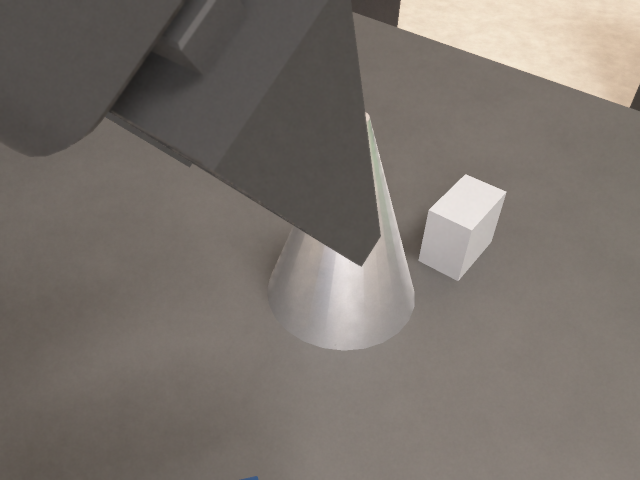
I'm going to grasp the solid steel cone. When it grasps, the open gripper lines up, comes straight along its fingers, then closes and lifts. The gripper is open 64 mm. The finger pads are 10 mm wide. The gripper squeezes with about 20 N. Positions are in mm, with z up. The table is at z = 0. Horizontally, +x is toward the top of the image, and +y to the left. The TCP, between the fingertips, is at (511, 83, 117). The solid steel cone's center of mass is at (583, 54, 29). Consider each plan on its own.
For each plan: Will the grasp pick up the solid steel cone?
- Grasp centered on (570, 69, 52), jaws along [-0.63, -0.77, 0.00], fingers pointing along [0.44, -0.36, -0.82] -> No.
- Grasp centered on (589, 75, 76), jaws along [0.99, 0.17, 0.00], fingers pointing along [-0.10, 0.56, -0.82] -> No.
